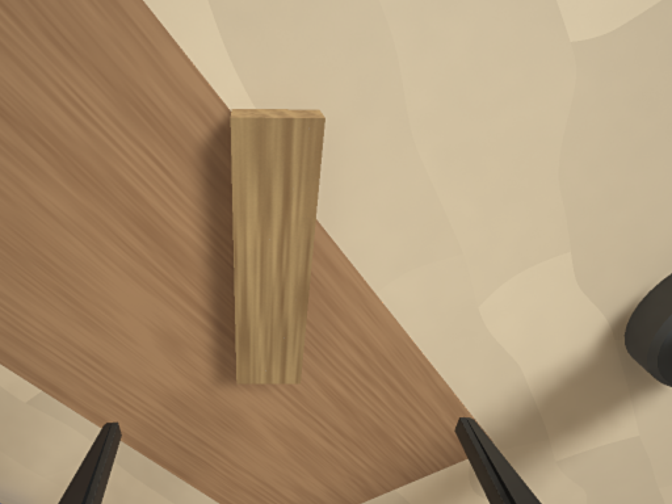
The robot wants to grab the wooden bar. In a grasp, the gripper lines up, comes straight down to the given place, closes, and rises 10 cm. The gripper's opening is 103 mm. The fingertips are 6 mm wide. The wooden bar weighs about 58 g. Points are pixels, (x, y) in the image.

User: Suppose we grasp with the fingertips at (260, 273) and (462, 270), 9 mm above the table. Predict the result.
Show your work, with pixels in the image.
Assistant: Way in: a finger hits the wooden bar at (257, 276).
Answer: A finger hits the wooden bar on the way in.
